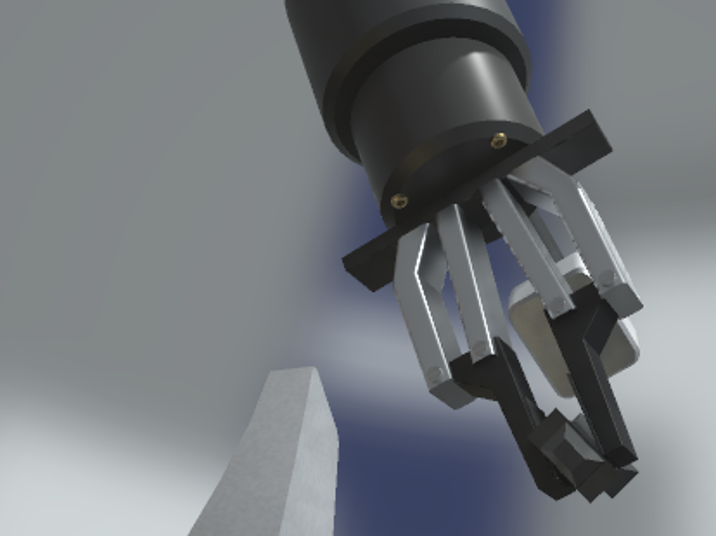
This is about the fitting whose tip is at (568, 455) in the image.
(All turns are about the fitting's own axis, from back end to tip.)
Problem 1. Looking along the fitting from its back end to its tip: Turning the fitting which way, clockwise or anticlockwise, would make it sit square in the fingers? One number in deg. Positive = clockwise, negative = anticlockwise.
-18

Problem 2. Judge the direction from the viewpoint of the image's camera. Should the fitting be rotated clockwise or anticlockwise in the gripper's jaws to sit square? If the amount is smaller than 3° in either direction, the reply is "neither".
Clockwise

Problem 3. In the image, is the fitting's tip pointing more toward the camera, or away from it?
Toward

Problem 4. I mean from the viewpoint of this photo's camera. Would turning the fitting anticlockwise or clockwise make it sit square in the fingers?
Clockwise

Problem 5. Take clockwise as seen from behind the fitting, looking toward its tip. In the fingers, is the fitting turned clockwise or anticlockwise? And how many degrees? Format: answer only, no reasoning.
Clockwise, 18°
